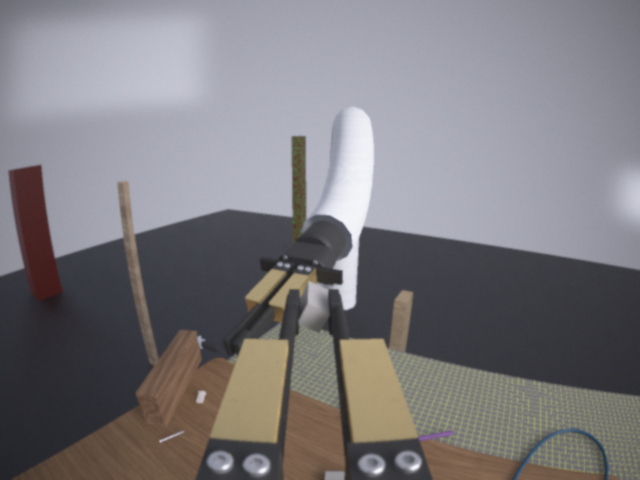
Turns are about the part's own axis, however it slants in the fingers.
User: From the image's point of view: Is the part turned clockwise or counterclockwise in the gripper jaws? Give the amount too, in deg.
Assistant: clockwise, 26°
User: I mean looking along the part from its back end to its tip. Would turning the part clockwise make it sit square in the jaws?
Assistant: no
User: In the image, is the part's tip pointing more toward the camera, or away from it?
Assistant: away
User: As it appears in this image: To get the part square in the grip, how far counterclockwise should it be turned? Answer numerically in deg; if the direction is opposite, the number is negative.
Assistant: 26
